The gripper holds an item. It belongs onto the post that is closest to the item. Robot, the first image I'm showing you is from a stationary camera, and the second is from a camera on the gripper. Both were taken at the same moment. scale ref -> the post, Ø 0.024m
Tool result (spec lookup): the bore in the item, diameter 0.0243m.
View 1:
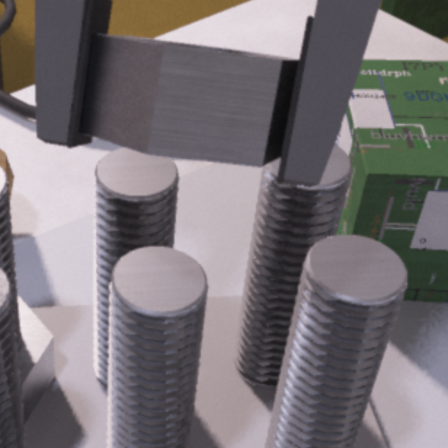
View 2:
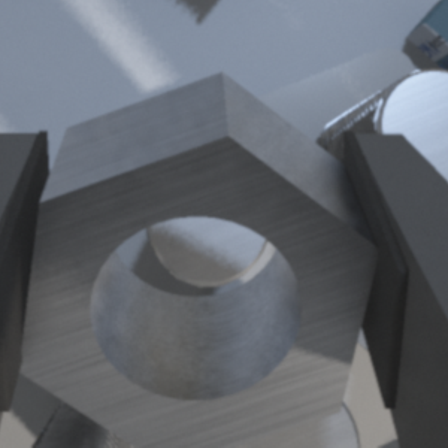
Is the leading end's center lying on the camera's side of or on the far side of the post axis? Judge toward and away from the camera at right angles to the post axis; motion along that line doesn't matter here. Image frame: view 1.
camera's side

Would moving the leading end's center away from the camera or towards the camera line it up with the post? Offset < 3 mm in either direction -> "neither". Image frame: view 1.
neither

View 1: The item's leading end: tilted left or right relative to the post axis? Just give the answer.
left

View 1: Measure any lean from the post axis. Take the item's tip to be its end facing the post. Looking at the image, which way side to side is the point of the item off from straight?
Left

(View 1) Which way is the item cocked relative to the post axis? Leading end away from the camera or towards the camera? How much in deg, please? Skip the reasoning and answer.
towards, 29°
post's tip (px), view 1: (159, 277)
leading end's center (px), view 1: (181, 144)
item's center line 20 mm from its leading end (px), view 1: (197, 48)
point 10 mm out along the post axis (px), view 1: (161, 247)
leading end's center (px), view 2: (195, 220)
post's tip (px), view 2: (209, 220)
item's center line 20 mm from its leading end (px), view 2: (196, 309)
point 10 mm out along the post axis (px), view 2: (210, 220)
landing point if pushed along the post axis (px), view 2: (193, 219)
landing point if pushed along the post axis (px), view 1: (171, 280)
